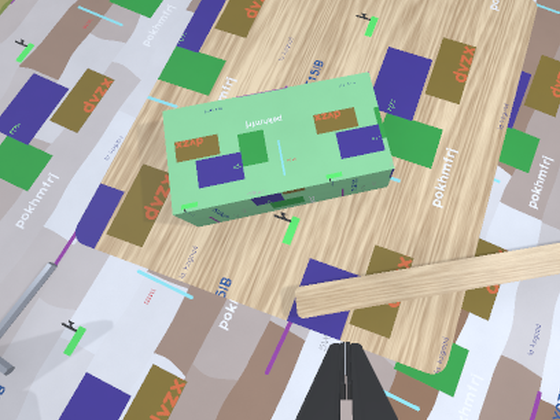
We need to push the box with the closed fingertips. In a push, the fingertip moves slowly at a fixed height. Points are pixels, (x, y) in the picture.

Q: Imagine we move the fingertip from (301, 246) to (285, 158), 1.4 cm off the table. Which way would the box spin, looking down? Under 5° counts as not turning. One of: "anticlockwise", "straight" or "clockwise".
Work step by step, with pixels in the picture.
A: In the picture, it goes mostly up.
The center of mass is at (281, 151). Projected to the push's height, it's at (283, 156).
The push's line passes through the center of mass.
Pushing up, through the center of mass, slides it with almost no turn.
Answer: straight
